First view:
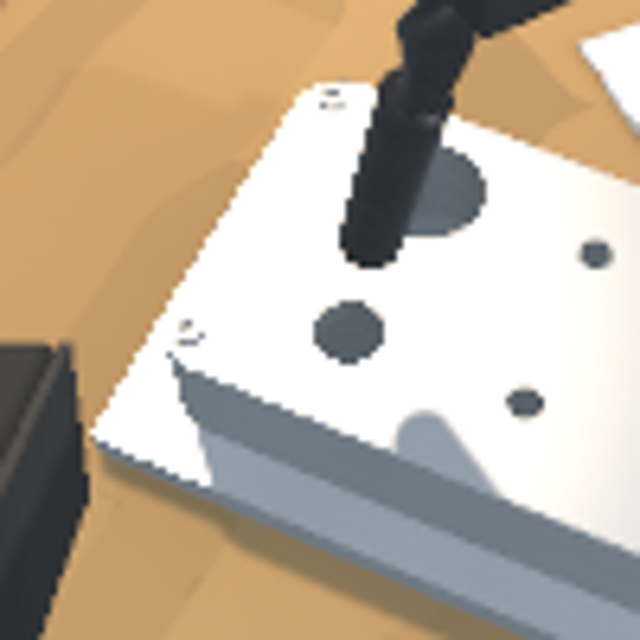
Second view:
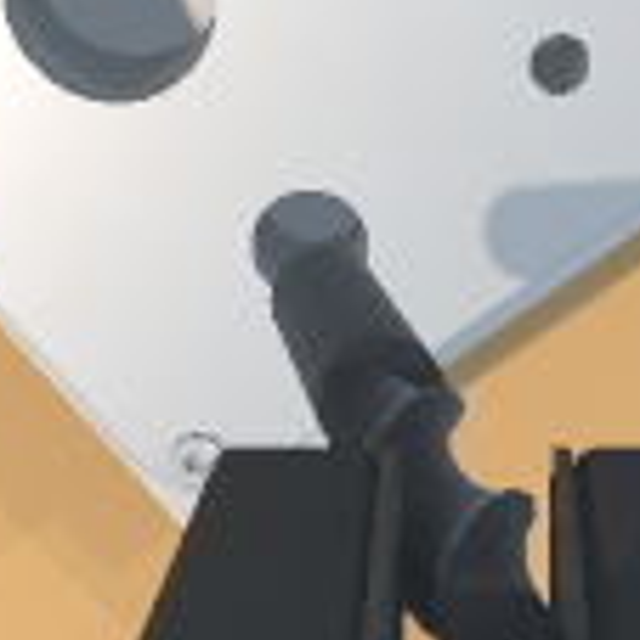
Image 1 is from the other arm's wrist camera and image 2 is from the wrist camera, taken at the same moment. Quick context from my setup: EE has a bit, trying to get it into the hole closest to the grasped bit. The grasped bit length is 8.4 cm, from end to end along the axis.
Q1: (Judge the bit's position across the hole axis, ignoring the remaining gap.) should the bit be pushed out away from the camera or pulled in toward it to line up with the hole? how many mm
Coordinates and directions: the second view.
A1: pushed out away from the camera, 3.2 mm
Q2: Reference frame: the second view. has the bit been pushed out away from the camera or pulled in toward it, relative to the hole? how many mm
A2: pulled in toward the camera, 3.2 mm
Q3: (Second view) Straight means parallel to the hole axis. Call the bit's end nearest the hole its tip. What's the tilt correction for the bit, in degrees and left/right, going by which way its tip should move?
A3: 7° right
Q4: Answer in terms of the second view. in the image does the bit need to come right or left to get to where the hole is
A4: left
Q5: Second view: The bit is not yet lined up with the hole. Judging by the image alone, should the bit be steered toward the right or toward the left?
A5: Toward the left
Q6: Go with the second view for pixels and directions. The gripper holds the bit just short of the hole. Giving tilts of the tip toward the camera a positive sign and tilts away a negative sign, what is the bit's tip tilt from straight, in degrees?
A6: -8°
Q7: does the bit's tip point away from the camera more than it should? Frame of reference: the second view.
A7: yes
